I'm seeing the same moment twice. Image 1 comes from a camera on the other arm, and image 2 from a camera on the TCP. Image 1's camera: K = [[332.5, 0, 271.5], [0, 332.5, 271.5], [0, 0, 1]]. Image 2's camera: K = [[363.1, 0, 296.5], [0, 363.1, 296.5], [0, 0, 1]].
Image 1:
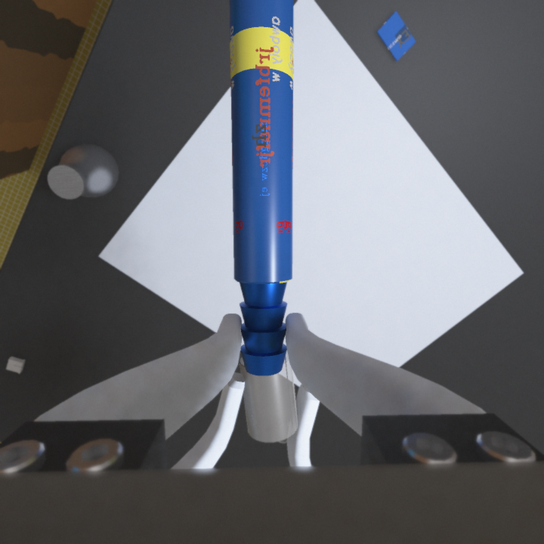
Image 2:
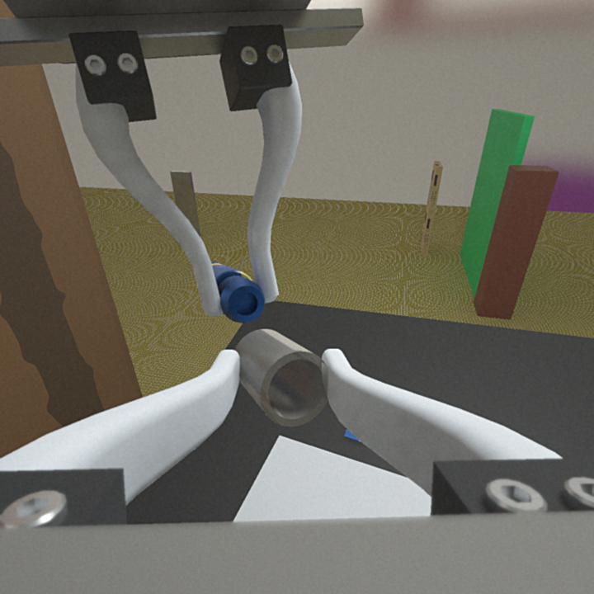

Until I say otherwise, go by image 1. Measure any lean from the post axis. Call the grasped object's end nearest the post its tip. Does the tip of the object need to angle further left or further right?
Further right

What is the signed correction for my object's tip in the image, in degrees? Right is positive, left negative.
6°

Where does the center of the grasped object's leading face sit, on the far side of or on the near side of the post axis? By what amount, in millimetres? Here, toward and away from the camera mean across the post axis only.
far side, 18.4 mm

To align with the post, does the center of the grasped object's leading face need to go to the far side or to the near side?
near side

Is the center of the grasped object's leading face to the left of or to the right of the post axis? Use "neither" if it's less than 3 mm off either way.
neither
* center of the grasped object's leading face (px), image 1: (265, 357)
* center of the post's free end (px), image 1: (263, 368)
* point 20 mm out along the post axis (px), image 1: (264, 425)
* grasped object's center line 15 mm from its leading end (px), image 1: (269, 393)
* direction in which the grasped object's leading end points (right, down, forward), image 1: [-0.11, -0.99, -0.14]
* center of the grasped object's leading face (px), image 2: (261, 358)
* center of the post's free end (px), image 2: (246, 304)
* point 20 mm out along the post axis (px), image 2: (259, 314)
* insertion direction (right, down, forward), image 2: [-0.31, -0.13, 0.94]
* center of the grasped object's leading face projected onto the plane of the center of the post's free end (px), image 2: (259, 355)
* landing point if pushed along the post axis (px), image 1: (265, 349)

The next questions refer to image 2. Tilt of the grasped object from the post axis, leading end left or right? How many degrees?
left, 6 deg

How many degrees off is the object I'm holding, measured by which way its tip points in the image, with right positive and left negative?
-6°
